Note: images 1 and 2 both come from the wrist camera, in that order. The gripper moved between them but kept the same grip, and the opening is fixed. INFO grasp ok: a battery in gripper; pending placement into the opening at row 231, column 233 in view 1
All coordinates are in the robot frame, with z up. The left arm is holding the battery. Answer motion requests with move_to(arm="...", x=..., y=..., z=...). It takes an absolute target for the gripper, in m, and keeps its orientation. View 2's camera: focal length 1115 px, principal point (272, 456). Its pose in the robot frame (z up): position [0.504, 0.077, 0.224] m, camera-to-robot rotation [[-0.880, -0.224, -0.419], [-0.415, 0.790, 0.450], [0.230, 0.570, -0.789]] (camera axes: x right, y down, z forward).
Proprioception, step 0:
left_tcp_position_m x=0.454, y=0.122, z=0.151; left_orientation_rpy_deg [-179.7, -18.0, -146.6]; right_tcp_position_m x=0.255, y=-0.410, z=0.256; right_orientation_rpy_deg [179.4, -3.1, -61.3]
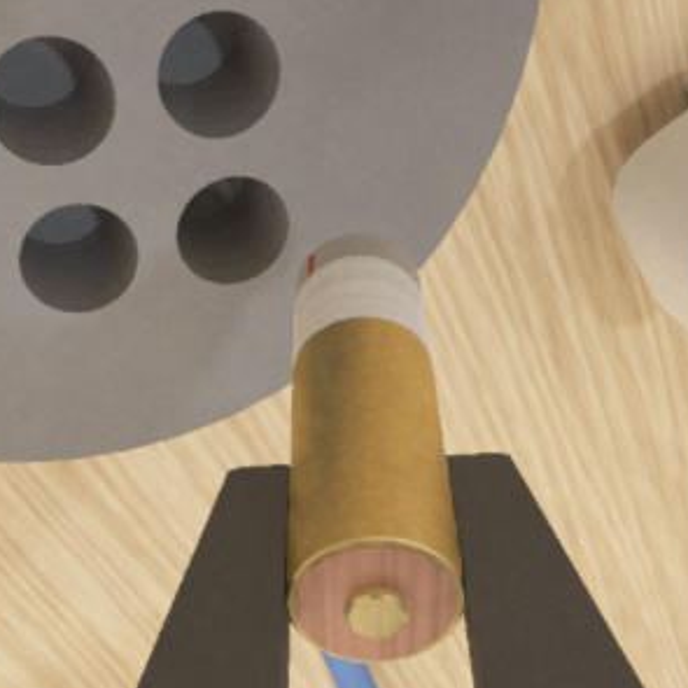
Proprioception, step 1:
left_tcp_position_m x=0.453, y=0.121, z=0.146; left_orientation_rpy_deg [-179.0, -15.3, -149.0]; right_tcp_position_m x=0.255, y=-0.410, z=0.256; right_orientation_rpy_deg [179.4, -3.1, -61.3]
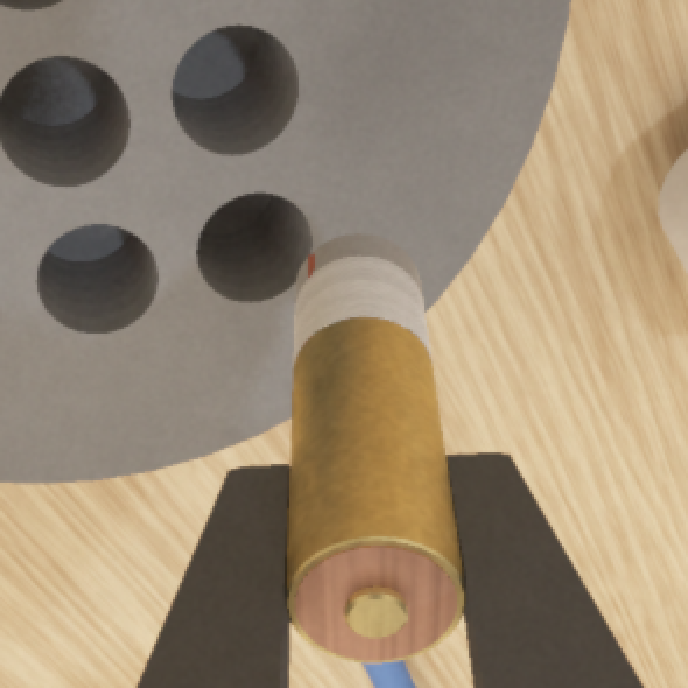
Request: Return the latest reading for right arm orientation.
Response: [179.4, -3.1, -61.3]
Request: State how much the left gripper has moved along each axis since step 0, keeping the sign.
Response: x=-0.001, y=-0.001, z=-0.005
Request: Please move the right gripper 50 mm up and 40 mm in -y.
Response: move_to(arm="right", x=0.255, y=-0.450, z=0.306)
